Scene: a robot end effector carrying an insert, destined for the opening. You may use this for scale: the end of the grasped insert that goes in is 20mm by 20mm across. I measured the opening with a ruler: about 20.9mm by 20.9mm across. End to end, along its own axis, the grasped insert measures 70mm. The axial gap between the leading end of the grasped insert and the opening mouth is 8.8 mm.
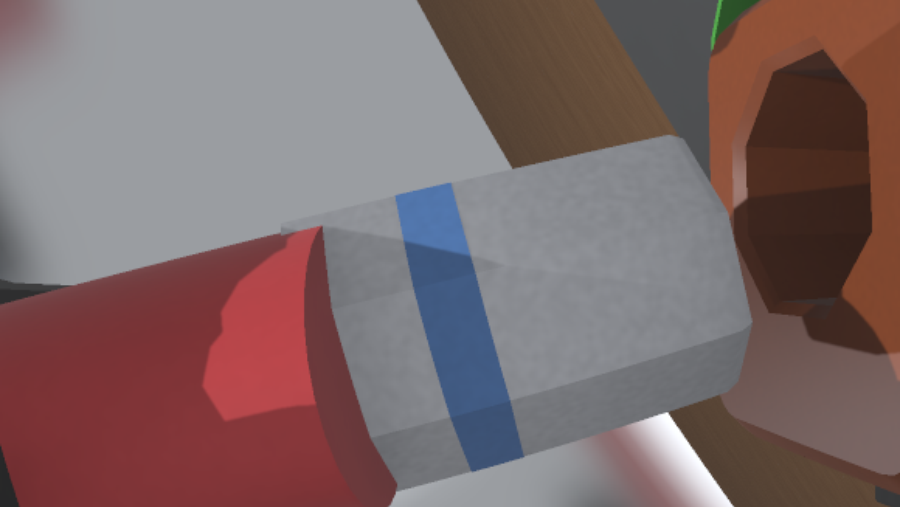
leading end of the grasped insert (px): (693, 259)
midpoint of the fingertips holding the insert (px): (155, 378)
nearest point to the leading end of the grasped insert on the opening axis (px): (694, 178)
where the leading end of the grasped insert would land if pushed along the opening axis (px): (789, 256)
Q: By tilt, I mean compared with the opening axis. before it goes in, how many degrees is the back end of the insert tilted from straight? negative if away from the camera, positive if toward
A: -3.0°
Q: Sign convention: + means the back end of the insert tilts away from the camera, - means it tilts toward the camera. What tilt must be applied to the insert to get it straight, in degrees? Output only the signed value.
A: -3.0
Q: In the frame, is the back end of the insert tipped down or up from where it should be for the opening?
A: down
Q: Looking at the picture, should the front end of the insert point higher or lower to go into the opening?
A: lower
